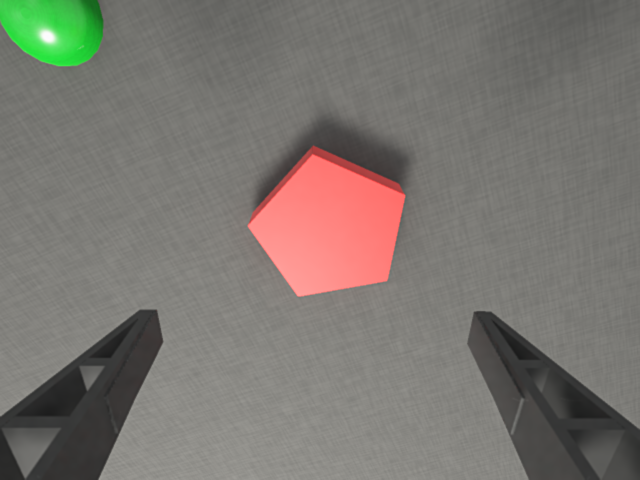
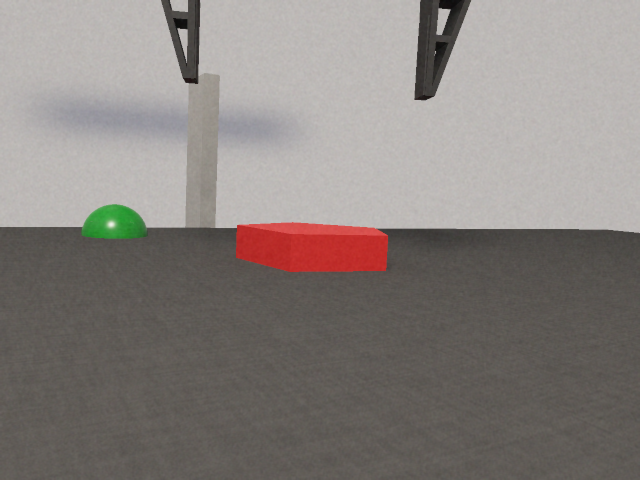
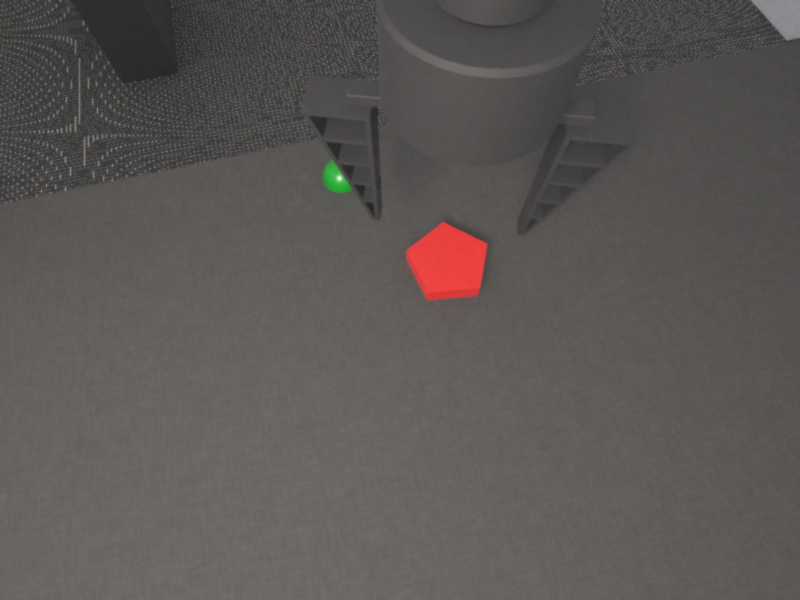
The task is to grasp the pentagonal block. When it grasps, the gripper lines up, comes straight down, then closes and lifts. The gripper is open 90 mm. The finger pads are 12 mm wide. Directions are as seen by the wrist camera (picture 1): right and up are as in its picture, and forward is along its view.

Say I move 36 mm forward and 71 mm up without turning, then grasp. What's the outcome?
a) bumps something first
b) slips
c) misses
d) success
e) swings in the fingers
c

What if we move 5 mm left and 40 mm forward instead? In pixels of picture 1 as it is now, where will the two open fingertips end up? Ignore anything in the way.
(187, 304) and (420, 305)

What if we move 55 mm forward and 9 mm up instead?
(210, 277) and (423, 278)

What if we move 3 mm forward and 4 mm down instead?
(163, 337) and (467, 338)

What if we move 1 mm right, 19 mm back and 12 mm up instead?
(137, 294) and (503, 296)

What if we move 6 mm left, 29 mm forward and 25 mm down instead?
(175, 379) and (426, 380)
